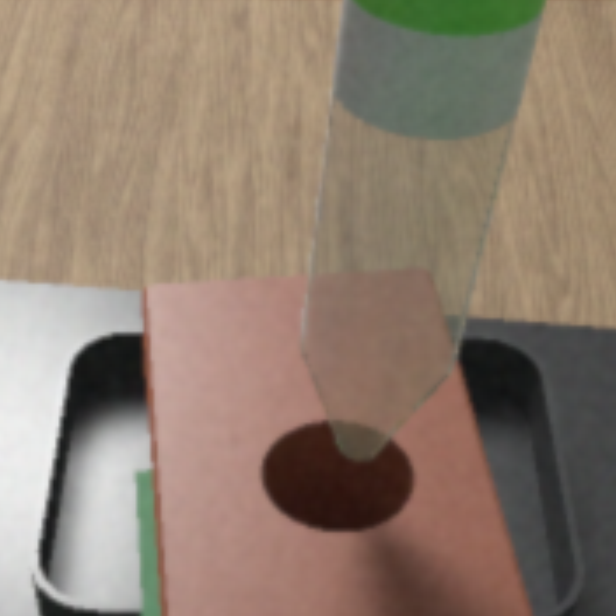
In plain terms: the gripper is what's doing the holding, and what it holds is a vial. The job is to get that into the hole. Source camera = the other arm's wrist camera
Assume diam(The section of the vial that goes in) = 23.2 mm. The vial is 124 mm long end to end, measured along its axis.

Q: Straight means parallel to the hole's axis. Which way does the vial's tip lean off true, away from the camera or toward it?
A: Toward
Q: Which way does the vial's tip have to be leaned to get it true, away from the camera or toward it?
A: Away
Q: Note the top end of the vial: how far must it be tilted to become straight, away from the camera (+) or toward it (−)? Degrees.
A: -3°
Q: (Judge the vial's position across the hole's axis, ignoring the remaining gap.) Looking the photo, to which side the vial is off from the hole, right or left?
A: Right
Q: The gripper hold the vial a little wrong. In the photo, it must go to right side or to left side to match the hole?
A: Left side
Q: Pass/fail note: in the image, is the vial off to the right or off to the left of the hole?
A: Off to the right
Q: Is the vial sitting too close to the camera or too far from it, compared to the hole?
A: Too close
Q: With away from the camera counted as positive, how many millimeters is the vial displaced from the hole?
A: -2.4 mm
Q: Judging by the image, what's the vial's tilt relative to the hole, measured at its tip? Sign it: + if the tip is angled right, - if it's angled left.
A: -3°
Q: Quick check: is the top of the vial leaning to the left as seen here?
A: No.
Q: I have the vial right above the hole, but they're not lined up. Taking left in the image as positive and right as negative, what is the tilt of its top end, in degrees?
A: -3°
